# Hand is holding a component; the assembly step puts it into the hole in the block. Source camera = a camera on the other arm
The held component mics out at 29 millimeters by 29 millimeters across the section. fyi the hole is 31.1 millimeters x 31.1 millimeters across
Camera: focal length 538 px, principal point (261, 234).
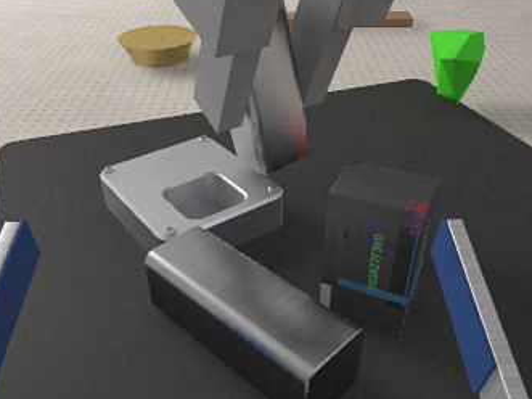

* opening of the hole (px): (204, 194)
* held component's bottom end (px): (273, 155)
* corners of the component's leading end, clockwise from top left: (236, 158), (280, 136), (313, 151), (266, 176)
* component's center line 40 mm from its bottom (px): (256, 76)
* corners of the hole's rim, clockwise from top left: (158, 191), (214, 170), (250, 198), (192, 221)
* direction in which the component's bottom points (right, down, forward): [0.21, 0.79, 0.57]
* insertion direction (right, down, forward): [0.01, 0.80, 0.61]
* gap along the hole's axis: 8 mm
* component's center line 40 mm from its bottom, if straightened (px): (274, 75)
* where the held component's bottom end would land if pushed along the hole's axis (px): (273, 169)
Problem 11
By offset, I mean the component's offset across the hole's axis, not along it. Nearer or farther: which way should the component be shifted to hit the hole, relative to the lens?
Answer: Nearer
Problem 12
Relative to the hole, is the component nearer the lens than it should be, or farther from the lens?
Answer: Farther
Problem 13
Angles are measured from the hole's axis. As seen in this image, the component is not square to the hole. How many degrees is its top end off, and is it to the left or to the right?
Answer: 11.3 degrees, to the left
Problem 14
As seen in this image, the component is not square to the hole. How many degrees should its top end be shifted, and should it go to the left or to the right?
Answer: 11.3 degrees, to the right
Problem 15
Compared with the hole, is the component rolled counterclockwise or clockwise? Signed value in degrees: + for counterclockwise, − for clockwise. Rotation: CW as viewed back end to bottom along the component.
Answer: -3.0
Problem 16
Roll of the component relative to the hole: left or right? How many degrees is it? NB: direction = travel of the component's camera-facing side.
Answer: left, 3.0°
